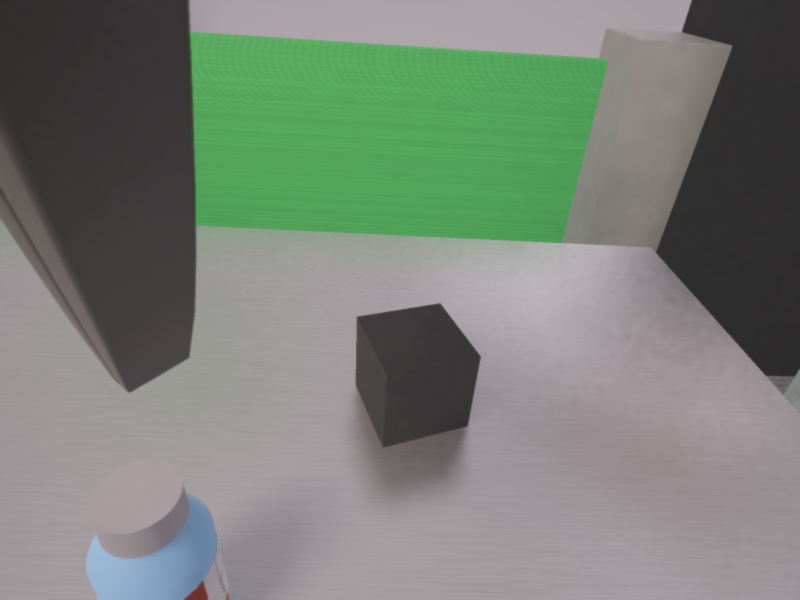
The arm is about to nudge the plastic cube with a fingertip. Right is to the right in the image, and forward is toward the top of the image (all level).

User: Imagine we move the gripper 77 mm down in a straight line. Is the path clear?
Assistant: Yes
